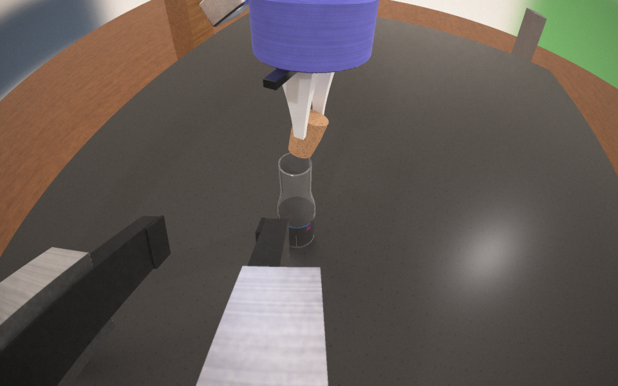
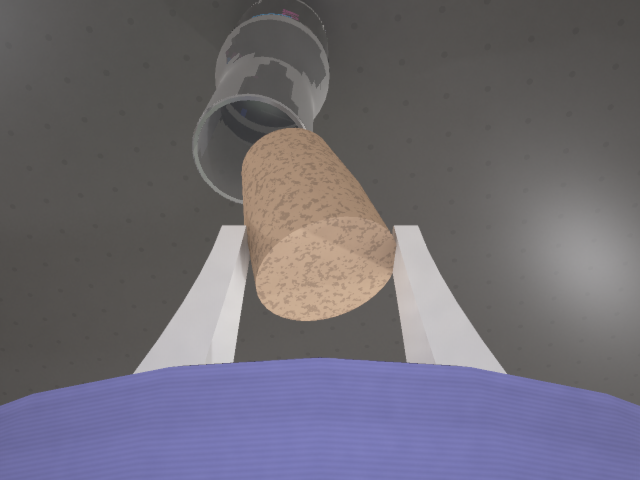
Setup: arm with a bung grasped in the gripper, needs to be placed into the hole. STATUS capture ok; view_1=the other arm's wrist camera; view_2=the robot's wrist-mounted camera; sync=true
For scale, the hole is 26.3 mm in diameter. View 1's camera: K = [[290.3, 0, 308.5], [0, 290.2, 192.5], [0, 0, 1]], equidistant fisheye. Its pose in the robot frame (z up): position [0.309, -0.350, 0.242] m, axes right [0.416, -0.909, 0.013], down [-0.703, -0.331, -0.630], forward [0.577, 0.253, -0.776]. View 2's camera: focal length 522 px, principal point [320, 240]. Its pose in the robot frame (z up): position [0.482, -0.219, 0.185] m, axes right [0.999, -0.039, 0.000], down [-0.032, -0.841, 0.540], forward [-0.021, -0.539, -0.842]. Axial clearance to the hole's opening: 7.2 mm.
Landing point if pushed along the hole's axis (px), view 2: [289, 155]
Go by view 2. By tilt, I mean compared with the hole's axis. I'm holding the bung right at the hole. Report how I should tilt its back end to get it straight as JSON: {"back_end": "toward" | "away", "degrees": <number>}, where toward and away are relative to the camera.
{"back_end": "toward", "degrees": 7}
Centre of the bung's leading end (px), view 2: [287, 168]
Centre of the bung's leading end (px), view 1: [300, 150]
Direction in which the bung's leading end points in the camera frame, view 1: [-0.30, 0.71, 0.63]
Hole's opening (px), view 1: [294, 163]
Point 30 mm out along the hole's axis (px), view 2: [235, 216]
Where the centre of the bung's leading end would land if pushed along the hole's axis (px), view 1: [300, 156]
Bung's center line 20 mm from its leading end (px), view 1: [307, 131]
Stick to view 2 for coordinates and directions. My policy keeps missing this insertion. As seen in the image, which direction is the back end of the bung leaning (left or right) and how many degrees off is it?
Right, 18 degrees
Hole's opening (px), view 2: [252, 153]
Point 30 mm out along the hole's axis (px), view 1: [294, 136]
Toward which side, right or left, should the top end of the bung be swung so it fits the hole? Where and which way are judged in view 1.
left
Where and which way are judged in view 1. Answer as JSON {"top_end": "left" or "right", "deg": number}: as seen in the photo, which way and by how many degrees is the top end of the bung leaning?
{"top_end": "right", "deg": 17}
